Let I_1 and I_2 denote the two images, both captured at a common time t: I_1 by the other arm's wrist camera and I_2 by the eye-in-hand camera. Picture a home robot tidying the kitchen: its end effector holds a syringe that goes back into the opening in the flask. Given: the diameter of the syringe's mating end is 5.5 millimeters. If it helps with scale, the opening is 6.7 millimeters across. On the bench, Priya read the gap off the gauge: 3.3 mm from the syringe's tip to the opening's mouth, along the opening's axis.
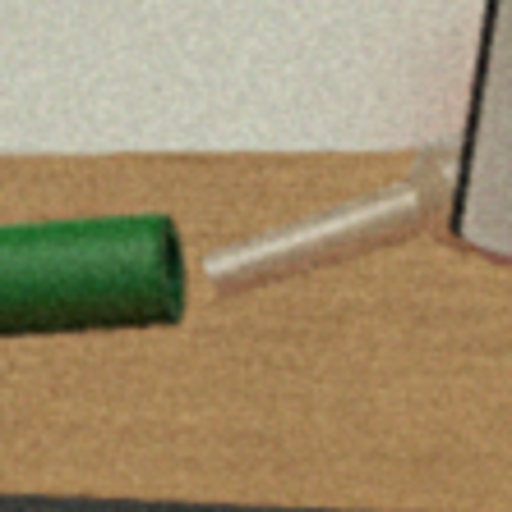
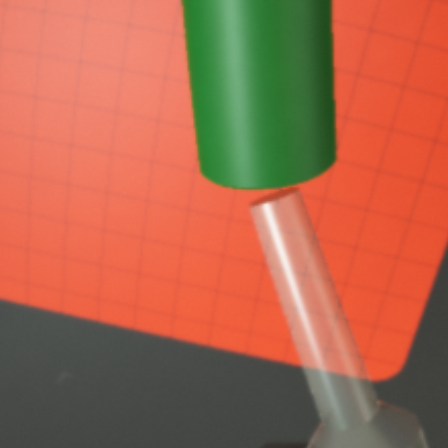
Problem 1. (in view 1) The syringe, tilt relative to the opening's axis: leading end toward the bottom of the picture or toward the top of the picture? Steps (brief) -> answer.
Leading end at x=209, y=278
20 mm back along its center line: x=405, y=211
If it were straight, that would be at x=415, y=263
The difference has a component of 52.7 px toward the top of the picture
At about 10.51 px/mm, that's 52.7 / 10.51 = 5.0 mm
Its tail end leans asin(5.0 / 20) = 14° that way, so its leading end points toward the bottom of the picture
Answer: down
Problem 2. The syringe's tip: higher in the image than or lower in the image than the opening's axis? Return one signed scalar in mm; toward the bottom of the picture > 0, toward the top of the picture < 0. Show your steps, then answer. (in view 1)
Leading end at x=209, y=278, opening at x=173, y=268
Gap along the axis ≈ 3.3 mm
Pushed straight in, it lands at x=175, y=280
Its miss has a component of 12.1 px toward the bottom of the picture
Scale that way ≈ 10.52 px/mm
Offset = 12.1 / 10.52 = 1.2 mm
Answer: 1.2
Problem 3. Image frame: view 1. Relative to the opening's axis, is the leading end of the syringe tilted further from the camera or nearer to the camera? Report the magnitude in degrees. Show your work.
If it were straight, the syringe would be seen about 77° from end-on
It's seen about 90° from end-on
Its tail end leans 90 - 77 = 13° further from the camera, so its leading end points nearer to the camera
Answer: nearer, 13 degrees
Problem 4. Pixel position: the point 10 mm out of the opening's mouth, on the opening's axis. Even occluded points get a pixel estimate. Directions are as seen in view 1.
x=276, y=261
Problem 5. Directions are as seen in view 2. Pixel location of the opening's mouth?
x=268, y=164
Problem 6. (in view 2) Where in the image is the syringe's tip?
x=273, y=196
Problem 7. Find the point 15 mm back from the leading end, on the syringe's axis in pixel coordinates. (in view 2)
x=330, y=356
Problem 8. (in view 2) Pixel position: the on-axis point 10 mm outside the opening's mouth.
x=278, y=274
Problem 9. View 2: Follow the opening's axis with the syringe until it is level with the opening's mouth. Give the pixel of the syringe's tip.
x=270, y=159
